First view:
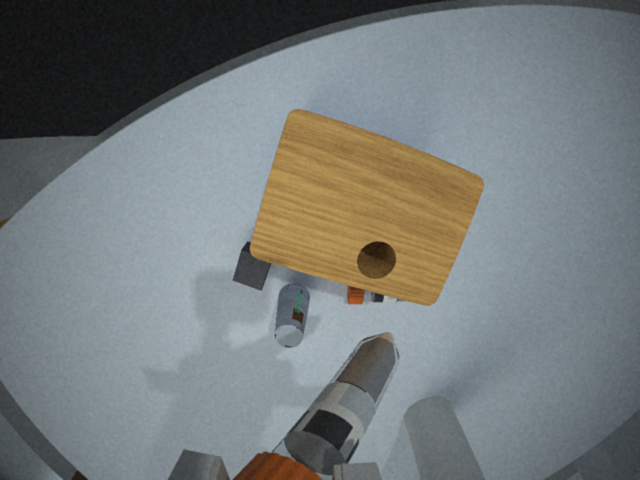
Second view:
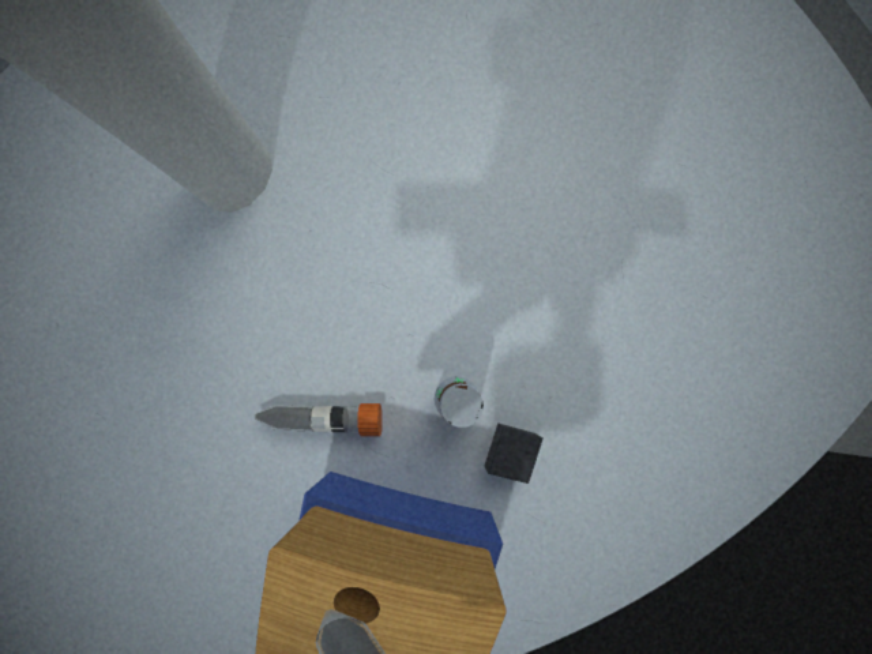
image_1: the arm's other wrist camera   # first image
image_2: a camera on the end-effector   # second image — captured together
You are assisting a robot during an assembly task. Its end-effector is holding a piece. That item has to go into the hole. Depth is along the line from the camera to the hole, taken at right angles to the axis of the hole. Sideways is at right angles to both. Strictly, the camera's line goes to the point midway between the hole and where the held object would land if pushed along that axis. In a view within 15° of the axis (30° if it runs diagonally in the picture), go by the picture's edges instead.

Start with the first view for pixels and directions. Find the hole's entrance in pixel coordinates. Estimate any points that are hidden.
x=376, y=260
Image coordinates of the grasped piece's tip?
x=388, y=336
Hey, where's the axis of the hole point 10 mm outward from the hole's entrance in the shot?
x=380, y=267
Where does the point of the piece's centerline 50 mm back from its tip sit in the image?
x=340, y=416
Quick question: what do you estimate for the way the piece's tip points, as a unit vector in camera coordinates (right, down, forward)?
[0.46, -0.19, 0.87]
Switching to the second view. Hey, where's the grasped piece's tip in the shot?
x=330, y=614
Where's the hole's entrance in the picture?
x=356, y=606
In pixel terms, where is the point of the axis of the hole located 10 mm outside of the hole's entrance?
x=352, y=617
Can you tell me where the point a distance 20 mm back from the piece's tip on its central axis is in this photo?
x=347, y=647
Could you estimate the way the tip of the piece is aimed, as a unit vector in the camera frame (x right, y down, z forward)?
[-0.46, 0.10, 0.88]
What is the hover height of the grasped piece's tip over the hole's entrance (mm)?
38.3 mm
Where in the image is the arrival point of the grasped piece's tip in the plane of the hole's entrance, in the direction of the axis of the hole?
x=352, y=567
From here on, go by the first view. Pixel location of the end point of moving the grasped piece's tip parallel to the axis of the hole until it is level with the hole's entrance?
x=373, y=295
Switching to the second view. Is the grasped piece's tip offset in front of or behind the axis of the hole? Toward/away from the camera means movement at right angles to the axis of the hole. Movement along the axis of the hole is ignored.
In front
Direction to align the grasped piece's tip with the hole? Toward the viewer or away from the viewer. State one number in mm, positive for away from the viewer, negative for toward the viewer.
18.3
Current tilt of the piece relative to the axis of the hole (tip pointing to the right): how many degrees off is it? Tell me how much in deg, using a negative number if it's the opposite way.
-26
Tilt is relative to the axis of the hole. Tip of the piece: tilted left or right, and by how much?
Left by 26°
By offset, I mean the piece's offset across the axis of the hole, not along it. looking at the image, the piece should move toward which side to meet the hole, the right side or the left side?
the right side
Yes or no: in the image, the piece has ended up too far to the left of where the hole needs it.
Yes
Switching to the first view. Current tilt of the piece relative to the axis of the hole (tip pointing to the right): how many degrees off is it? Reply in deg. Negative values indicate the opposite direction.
24
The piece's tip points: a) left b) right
b
